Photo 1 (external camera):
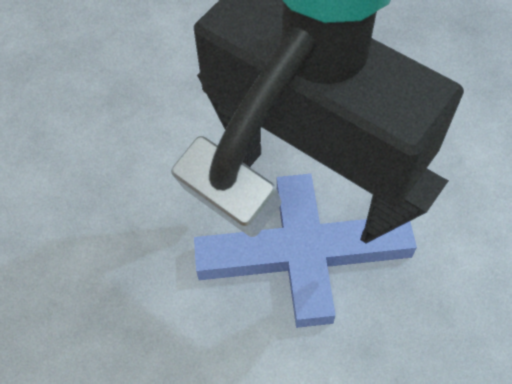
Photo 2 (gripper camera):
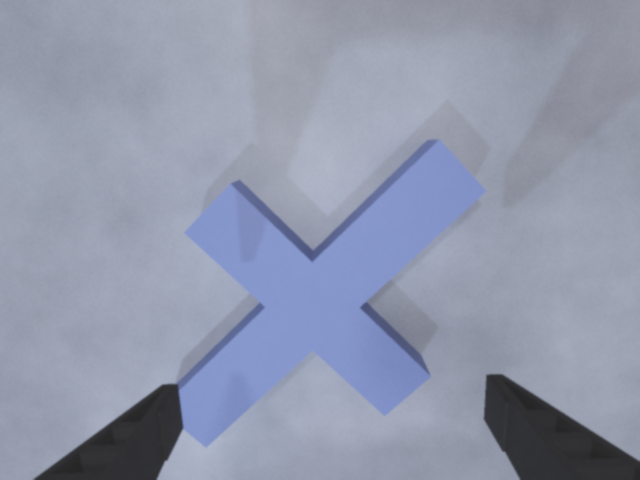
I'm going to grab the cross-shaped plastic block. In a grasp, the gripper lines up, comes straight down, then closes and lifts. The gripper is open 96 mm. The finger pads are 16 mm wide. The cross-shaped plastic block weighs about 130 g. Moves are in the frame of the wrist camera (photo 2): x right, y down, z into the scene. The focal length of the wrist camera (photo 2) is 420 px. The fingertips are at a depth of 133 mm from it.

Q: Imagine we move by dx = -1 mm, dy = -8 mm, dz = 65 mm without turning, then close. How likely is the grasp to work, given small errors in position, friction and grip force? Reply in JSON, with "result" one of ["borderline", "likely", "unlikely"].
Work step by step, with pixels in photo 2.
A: Open fingertips: (224, 334) and (428, 327)
Their height above the table: 6 mm
Way in: a finger hits the cross-shaped plastic block at (216, 363).
Answer: {"result": "unlikely"}
